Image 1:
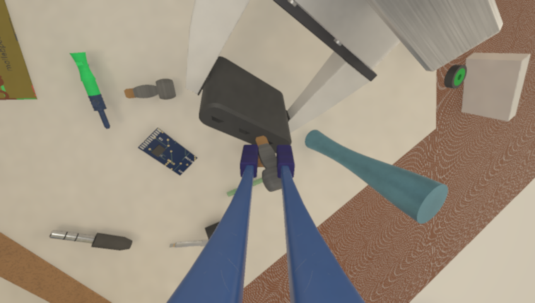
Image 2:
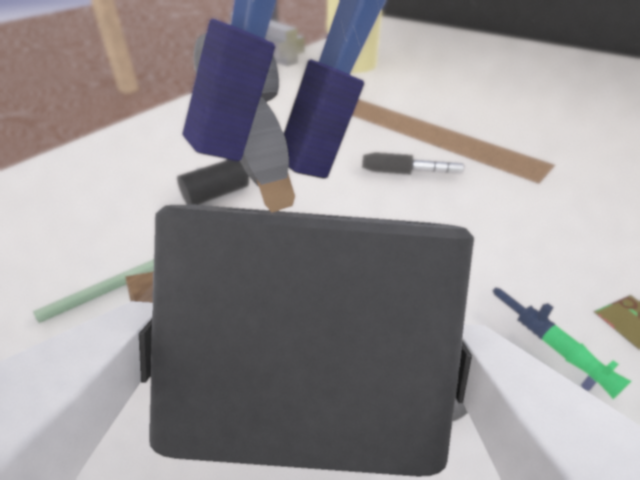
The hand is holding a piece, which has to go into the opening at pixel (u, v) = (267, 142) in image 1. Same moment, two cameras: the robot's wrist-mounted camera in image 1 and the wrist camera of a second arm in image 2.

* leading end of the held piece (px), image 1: (259, 137)
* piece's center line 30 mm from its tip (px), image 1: (276, 180)
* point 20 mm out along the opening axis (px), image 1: (270, 167)
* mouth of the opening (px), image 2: (244, 210)
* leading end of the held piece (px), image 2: (281, 209)
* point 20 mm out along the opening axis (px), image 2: (249, 110)
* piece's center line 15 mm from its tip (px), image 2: (258, 137)
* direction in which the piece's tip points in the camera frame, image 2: [0.29, 0.95, 0.09]
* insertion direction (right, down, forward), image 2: [-0.07, 0.99, 0.12]
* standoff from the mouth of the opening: 0.7 mm
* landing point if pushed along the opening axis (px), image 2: (280, 213)
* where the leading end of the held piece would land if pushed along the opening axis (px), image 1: (259, 136)
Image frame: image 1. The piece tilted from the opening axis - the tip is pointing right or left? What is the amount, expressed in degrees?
left, 15°
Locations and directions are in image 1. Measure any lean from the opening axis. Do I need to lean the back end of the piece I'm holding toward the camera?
Yes.
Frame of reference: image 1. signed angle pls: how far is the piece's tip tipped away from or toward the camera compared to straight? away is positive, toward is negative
-15°
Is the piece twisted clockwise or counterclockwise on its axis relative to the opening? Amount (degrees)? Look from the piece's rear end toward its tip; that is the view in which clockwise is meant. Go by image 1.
counterclockwise, 30°
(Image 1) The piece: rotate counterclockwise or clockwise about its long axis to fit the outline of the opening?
clockwise
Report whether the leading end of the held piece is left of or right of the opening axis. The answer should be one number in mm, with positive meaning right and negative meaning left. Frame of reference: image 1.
-4.6
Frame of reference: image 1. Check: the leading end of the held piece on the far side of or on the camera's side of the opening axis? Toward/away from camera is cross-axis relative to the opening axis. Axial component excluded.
camera's side
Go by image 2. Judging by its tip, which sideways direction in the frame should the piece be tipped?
Left
